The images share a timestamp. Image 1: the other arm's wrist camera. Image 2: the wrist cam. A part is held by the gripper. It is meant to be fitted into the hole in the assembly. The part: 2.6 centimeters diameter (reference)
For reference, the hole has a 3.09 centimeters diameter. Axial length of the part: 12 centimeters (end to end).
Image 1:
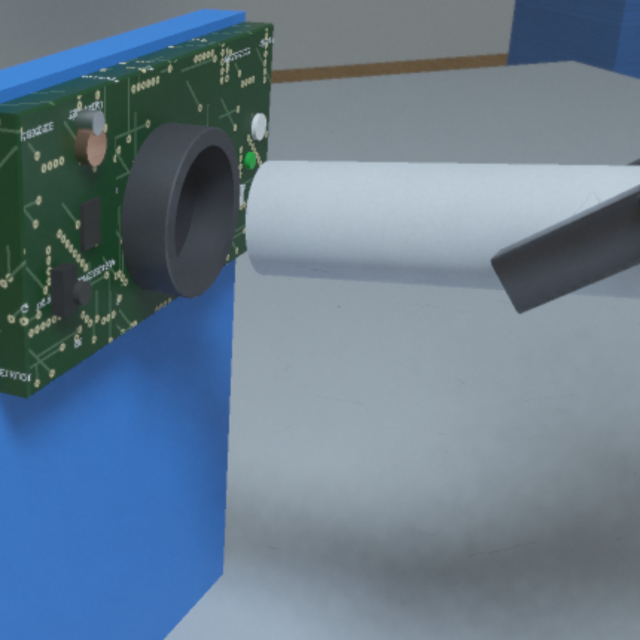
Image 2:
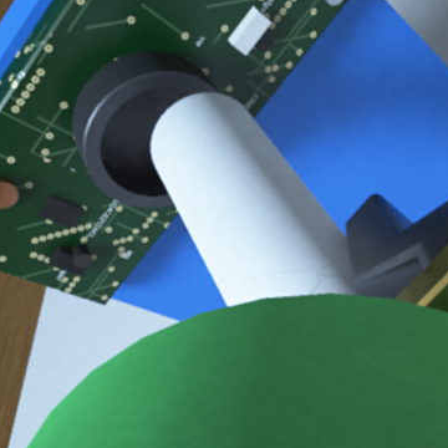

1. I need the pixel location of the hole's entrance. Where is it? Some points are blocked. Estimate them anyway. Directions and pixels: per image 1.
[205, 214]
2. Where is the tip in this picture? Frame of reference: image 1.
[267, 218]
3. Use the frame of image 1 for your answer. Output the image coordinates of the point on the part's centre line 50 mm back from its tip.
[490, 227]
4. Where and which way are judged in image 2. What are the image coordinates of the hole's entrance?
[162, 144]
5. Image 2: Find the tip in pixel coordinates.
[205, 144]
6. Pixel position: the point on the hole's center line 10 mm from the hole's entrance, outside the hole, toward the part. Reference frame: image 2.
[175, 166]
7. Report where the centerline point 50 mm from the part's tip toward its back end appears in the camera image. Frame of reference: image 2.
[280, 261]
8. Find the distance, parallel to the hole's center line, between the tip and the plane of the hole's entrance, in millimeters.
11 mm
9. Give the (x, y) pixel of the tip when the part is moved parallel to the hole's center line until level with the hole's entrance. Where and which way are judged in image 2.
[189, 120]
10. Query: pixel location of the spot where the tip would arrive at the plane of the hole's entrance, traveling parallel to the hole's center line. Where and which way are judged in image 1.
[221, 211]
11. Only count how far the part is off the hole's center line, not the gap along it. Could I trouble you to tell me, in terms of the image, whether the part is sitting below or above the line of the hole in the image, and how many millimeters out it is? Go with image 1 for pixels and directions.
Above, 1 mm
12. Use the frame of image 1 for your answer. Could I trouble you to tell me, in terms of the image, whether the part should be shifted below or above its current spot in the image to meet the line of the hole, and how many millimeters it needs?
Below, 1 mm
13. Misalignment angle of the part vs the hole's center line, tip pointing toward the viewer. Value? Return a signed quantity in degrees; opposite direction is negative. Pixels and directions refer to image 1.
0
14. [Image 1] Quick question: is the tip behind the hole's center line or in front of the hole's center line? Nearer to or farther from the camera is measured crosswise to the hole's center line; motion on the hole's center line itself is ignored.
Behind
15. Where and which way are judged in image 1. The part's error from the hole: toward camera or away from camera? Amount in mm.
Away from camera, 9 mm.
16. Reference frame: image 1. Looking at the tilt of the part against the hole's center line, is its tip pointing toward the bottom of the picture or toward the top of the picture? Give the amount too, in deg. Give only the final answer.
Down, 5°
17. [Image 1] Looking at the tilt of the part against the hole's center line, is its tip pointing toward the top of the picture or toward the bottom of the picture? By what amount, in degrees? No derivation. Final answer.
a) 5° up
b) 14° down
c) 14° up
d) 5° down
d
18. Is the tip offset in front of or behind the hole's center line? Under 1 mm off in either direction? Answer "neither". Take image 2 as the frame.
In front
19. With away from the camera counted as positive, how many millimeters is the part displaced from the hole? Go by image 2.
-2 mm
